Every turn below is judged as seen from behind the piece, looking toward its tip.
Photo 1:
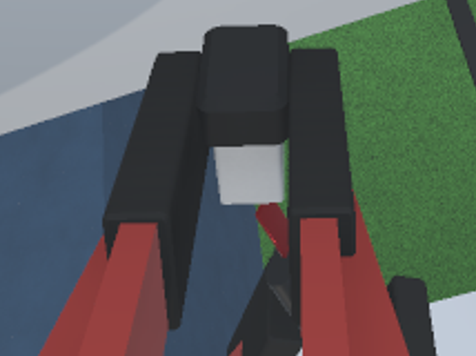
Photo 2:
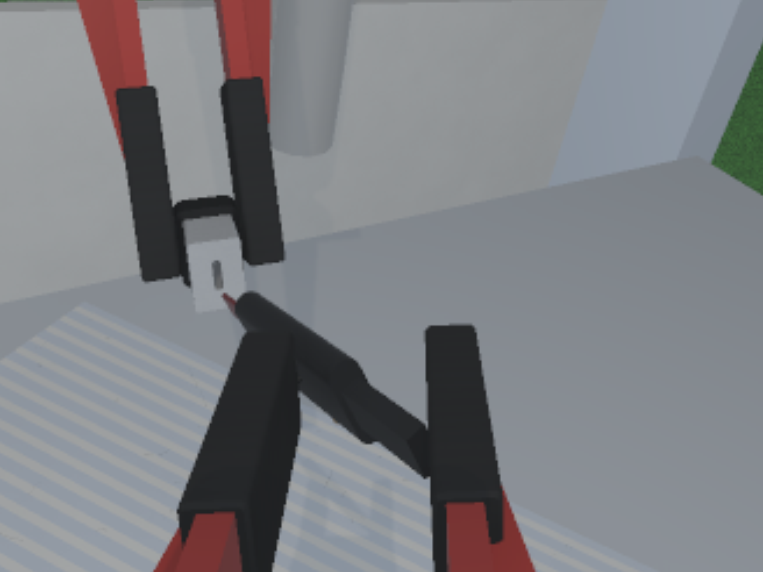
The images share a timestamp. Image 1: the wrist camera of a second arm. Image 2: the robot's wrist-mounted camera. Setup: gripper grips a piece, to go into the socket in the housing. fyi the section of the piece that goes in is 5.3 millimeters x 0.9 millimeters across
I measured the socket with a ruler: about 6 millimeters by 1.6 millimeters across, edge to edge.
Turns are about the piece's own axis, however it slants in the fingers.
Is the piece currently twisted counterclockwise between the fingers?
yes

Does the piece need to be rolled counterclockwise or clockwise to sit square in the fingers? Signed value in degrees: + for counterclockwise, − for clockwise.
-22.0
